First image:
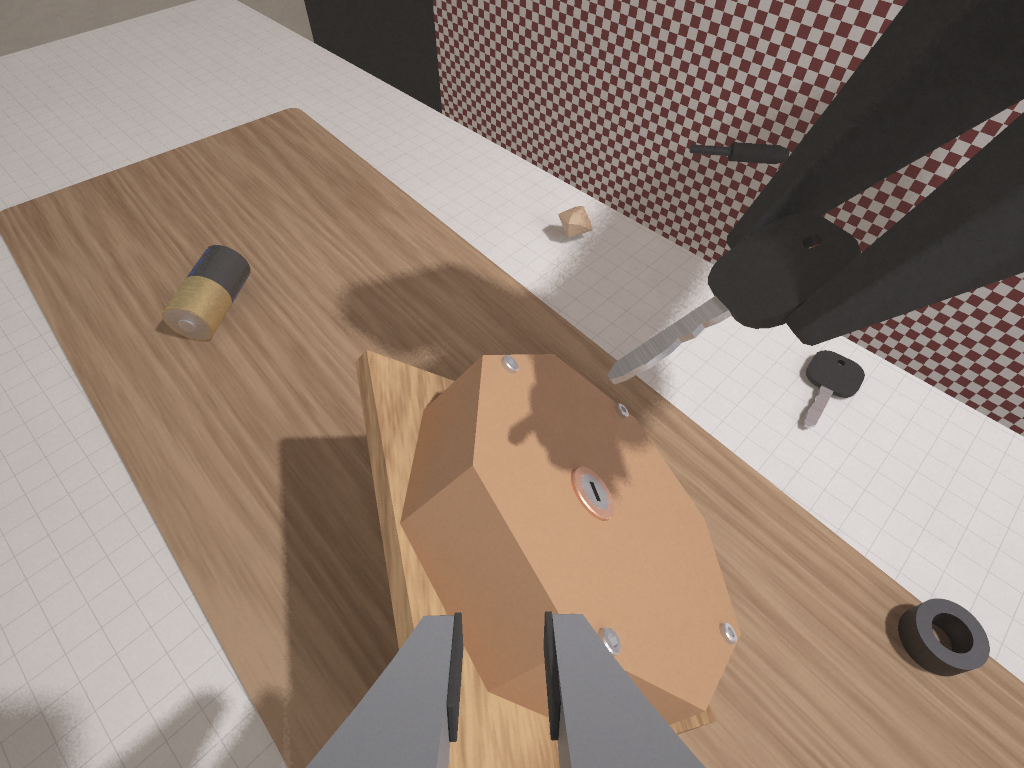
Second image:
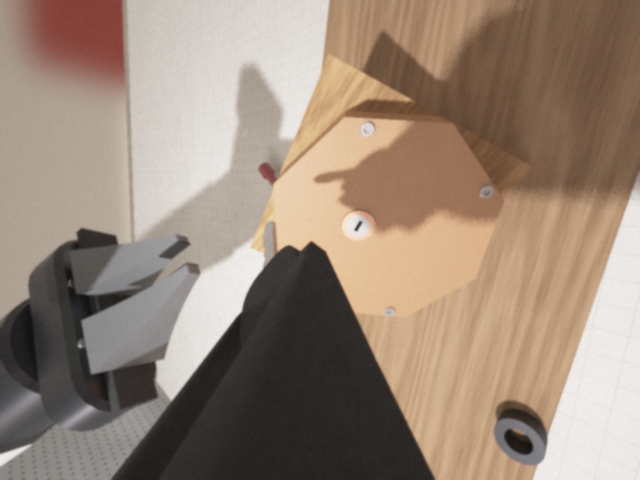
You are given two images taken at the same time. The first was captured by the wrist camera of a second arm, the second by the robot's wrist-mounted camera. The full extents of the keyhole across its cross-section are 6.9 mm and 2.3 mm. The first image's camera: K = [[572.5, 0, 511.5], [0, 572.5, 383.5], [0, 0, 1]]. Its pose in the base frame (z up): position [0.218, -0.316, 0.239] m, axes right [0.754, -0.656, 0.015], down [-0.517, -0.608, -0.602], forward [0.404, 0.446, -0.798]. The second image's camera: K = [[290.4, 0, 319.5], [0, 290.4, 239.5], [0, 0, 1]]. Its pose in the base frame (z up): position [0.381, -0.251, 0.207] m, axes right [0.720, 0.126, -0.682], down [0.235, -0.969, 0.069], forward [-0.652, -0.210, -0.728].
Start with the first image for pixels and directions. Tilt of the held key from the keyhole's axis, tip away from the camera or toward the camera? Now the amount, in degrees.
toward, 14 deg
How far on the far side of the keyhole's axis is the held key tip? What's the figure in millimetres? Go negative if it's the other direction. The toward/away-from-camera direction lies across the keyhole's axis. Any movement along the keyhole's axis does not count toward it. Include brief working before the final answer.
The first image: tip at (610, 379), keyhole at (595, 491)
The second image: tip at (268, 223), keyhole at (358, 226)
Let g be the gap along the axis, d the offset away from the first image's camera, and s the offset downward in the first image
s ≈ -21.3 mm
In the first image it looks 17.3 mm out along the axis: 0.89 g + 0.46 d + 0.03 s = 17.3
In the second image it looks -35.6 mm across the axis (right is positive): 1.0 d - 0.06 s = -35.6
Solving: g = 39.2 mm, d = -36.9 mm
Answer: -36.9
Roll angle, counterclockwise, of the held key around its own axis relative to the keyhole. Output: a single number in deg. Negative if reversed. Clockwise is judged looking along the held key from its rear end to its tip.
-15
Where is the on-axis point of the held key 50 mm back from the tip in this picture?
(812, 247)
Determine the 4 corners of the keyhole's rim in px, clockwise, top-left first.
(588, 481), (593, 482), (601, 501), (596, 500)
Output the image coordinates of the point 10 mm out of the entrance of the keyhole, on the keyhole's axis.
(619, 475)
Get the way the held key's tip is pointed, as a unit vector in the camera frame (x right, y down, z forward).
[-0.80, 0.55, 0.24]
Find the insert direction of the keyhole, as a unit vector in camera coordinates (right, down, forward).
[-0.67, 0.58, 0.46]
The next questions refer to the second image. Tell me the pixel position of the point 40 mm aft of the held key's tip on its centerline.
(271, 288)
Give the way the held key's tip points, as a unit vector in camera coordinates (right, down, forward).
[-0.16, -0.51, 0.84]
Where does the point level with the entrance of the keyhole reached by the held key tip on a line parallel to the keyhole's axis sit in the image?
(286, 191)
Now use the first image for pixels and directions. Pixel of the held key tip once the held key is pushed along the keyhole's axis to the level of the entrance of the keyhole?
(497, 467)
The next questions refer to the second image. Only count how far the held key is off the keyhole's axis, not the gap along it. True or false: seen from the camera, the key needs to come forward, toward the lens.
False
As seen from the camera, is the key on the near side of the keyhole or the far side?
near
